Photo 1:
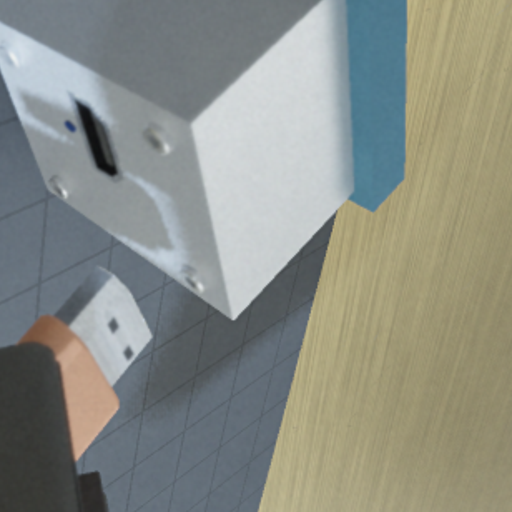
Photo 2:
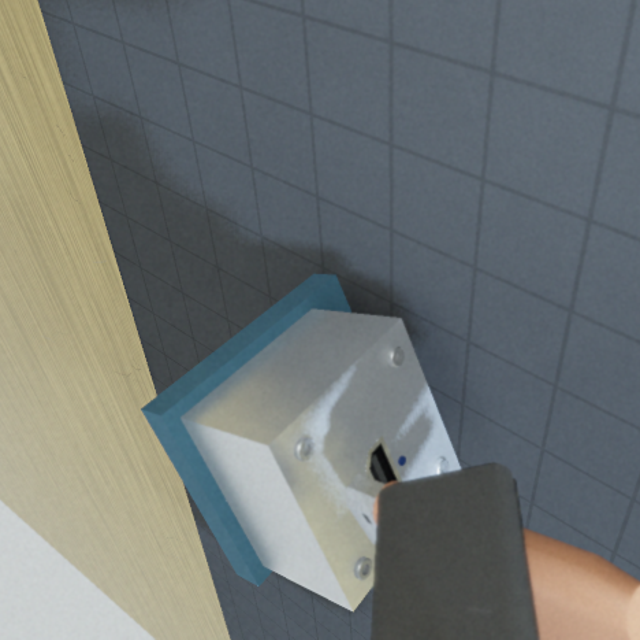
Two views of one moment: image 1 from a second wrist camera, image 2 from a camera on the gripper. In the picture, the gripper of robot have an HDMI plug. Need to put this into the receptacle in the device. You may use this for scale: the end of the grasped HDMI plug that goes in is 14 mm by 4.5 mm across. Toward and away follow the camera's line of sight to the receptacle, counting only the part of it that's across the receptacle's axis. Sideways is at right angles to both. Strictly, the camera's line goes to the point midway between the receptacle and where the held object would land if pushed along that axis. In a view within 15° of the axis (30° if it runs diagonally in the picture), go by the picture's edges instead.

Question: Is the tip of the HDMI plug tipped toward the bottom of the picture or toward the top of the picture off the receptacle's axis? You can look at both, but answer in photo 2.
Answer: Up
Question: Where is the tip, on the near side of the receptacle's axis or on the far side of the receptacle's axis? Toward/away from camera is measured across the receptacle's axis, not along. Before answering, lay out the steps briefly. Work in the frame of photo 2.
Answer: Photo 2: tip at (367, 512), receptacle at (385, 479)
Photo 1: tip at (128, 305), receptacle at (98, 141)
Let g be the gap along the axis, d the offset away from photo 2's camera, and s the offset downward in photo 2
s ≈ 6.4 mm
In photo 2 it looks -1.4 mm out along the axis: 0.75 g + 0.66 d - 0.02 s = -1.4
In photo 1 it looks 17.5 mm across the axis (down is positive): -0.95 d + 0.31 s = 17.5
Solving: g = 12.7 mm, d = -16.3 mm
Final answer: Near side
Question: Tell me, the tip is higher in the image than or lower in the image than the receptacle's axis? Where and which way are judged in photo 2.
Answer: Lower
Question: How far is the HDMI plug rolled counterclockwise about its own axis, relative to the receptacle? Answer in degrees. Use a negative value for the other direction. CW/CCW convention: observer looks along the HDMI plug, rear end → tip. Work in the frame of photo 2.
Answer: 6
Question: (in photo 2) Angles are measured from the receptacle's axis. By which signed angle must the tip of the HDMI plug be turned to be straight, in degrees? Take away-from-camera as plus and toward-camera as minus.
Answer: -4°
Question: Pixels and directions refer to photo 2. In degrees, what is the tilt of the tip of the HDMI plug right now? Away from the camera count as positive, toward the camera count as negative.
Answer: +4°
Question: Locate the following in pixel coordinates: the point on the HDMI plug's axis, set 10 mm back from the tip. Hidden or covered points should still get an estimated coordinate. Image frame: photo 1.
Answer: (78, 365)
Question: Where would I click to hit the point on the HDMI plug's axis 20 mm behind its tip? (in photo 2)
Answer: (455, 550)
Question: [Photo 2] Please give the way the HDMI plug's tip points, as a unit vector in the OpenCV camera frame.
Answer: [-0.69, 0.01, 0.72]
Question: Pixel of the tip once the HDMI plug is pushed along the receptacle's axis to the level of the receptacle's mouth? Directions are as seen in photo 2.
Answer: (318, 494)
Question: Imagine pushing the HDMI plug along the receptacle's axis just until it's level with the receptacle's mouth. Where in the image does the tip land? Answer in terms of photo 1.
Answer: (193, 240)
